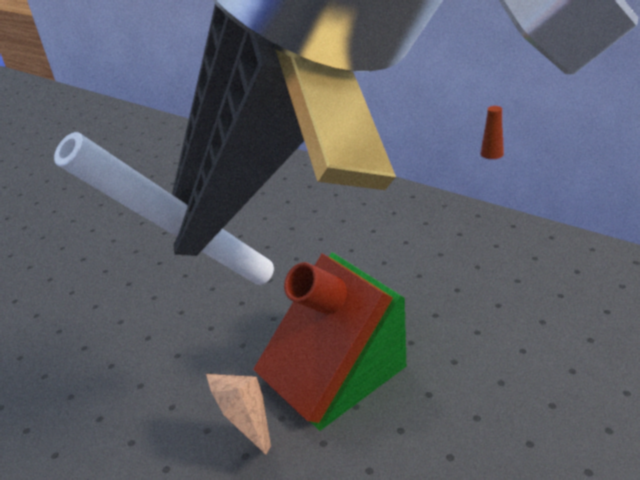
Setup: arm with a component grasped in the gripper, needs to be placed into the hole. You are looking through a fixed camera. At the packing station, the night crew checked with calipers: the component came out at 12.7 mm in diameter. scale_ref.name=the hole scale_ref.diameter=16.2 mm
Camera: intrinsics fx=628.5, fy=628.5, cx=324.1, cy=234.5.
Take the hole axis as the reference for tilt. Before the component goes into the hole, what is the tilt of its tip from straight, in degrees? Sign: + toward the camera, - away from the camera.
-3°
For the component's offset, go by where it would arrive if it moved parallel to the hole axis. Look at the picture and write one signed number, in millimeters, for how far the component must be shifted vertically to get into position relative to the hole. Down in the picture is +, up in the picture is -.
-2.9 mm
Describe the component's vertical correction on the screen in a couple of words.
Move it up
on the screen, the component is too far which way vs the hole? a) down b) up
a
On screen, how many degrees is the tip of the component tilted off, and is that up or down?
6°, down
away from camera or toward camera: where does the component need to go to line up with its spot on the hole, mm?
toward camera, 2.3 mm
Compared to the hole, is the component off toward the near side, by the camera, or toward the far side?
Toward the far side, 2.3 mm.
